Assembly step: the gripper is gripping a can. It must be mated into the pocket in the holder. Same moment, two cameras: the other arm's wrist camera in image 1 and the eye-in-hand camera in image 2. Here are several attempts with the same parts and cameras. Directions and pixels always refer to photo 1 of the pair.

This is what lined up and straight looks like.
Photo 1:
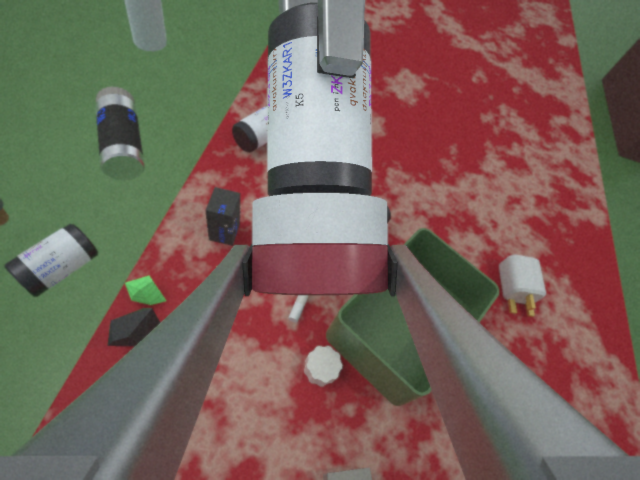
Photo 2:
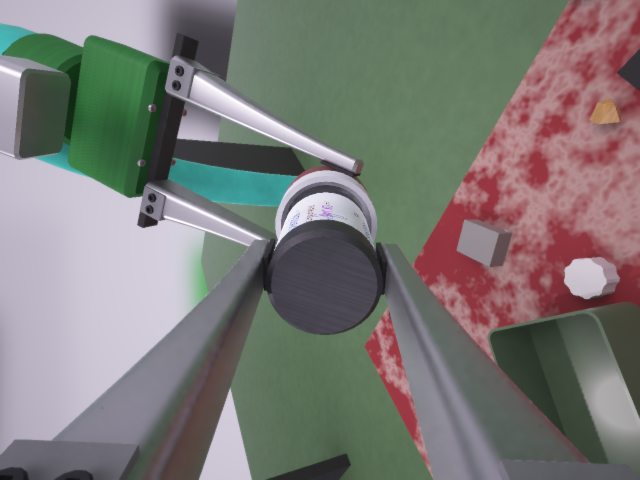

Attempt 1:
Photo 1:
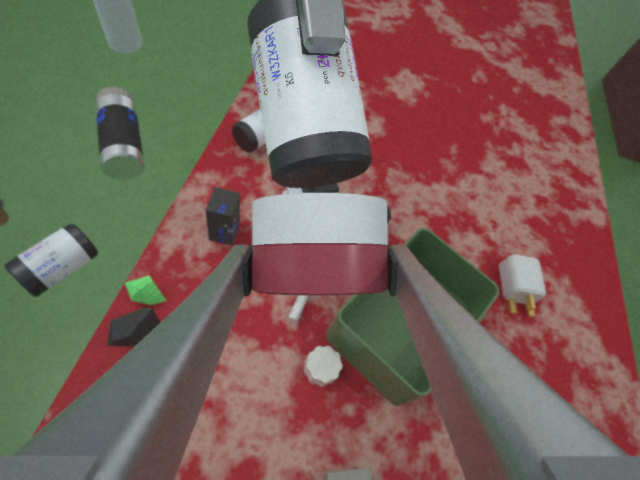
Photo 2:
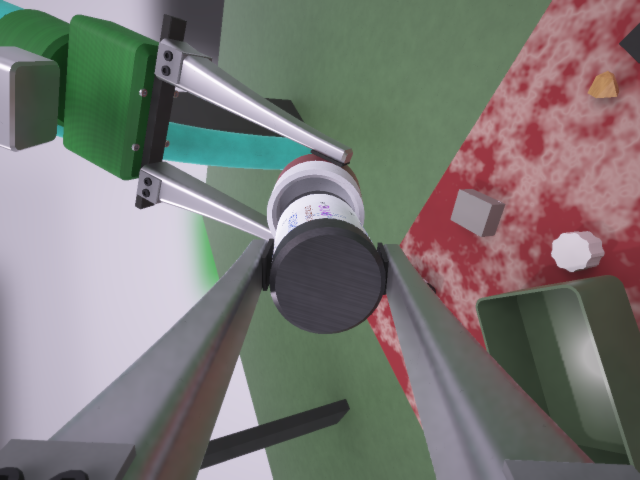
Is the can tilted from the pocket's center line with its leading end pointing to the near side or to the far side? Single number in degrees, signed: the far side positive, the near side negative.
-2
